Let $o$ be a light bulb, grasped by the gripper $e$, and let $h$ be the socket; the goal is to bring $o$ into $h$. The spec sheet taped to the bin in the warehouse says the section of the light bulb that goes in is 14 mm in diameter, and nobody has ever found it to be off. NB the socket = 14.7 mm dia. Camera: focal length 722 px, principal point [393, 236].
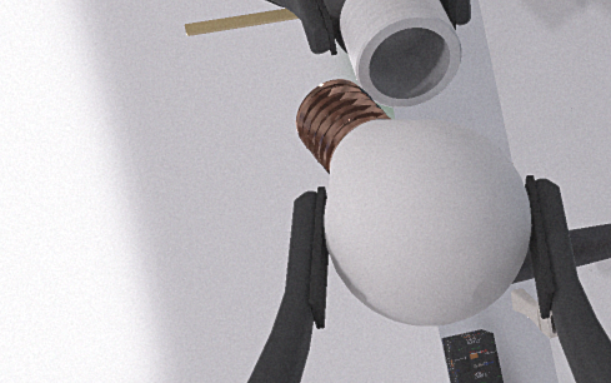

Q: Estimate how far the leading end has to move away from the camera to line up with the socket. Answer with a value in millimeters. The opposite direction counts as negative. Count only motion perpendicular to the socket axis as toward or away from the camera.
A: -0.5
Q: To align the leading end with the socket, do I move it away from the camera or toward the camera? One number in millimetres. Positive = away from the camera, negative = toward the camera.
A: -0.5
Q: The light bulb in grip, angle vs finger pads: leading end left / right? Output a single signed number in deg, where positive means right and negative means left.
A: -30
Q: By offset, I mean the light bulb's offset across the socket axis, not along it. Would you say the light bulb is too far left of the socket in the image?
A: Yes
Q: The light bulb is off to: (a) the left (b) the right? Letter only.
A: a
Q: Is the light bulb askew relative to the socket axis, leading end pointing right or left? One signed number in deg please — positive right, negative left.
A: -17
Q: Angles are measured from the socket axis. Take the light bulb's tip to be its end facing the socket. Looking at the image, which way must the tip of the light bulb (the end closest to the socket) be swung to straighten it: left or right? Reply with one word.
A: right
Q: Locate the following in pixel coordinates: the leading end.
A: [330, 113]
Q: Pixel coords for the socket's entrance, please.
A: [409, 64]
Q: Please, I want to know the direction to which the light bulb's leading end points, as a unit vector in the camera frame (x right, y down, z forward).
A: [-0.50, -0.61, 0.62]
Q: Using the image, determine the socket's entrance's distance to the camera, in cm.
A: 13.0 cm
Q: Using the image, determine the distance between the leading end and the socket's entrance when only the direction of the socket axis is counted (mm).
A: 4.3 mm
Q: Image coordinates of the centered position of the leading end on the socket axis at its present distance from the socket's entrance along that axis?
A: [416, 79]
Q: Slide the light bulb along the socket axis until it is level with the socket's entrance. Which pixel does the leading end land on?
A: [326, 98]
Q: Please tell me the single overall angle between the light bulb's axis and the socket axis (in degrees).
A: 17°
